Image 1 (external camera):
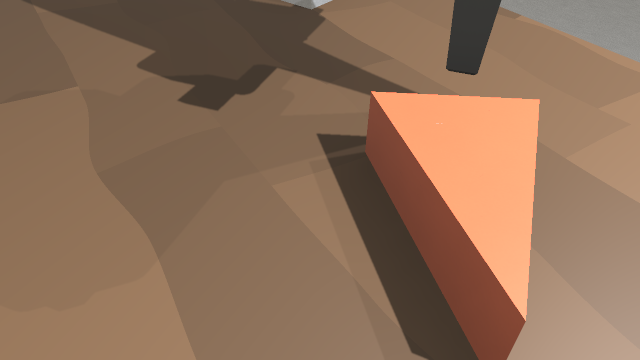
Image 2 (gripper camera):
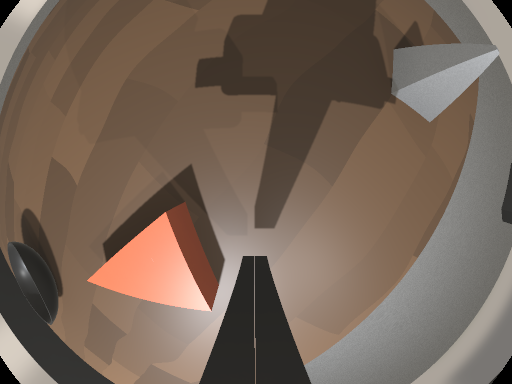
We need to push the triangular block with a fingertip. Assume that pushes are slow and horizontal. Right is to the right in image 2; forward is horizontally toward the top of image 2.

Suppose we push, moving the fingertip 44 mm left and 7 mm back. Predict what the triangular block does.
It slides along with almost no turn.
